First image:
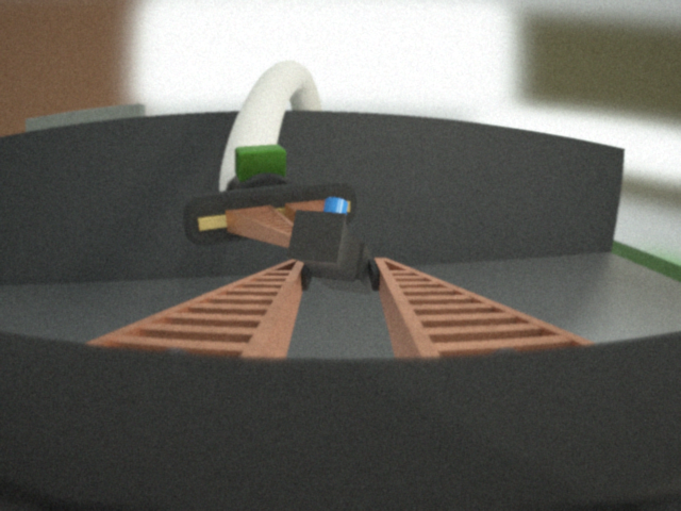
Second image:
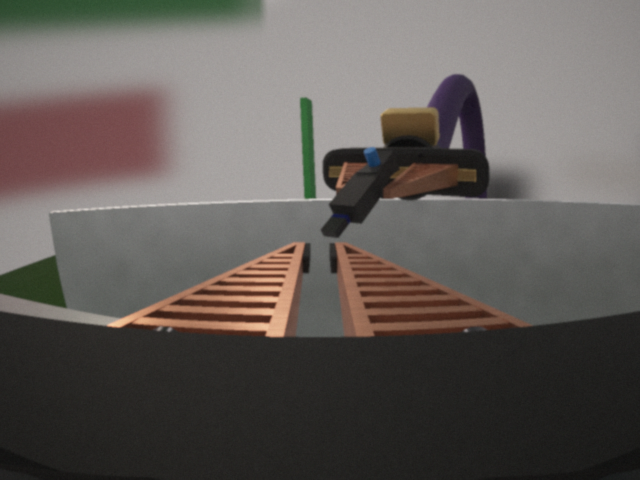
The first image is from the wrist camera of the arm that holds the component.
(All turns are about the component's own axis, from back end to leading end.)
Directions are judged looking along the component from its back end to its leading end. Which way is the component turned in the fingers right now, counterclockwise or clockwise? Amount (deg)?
clockwise, 9.6°

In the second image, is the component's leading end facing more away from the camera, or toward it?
toward

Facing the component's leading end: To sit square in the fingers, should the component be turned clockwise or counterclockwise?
clockwise

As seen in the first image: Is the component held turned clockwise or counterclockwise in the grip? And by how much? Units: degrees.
clockwise, 9.6°
